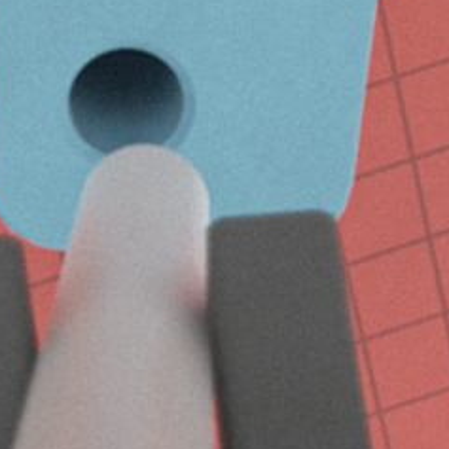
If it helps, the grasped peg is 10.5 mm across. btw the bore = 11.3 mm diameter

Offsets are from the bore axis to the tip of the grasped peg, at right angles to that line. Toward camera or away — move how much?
0.7 mm away from the camera.

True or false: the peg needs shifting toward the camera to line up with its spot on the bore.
False

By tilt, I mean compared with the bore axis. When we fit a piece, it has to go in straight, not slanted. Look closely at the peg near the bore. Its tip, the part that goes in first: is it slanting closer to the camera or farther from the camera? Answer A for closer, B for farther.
B

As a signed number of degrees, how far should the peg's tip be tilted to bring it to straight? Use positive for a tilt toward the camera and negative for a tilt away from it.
+9°

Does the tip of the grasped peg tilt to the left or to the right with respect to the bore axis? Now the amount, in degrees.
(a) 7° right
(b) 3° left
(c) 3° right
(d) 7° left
c

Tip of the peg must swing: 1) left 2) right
1

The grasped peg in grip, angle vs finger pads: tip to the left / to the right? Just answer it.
Right

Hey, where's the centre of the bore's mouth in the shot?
[126, 106]

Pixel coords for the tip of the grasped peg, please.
[144, 207]

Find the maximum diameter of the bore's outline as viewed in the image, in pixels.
117 px

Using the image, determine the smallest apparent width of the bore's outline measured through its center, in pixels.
110 px

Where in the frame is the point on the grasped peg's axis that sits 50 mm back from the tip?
[118, 421]

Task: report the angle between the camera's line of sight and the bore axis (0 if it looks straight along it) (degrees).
19°

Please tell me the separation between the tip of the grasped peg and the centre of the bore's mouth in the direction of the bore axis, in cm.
2.73 cm

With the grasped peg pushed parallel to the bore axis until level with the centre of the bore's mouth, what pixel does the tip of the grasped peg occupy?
[131, 99]

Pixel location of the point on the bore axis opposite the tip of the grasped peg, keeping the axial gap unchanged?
[138, 215]
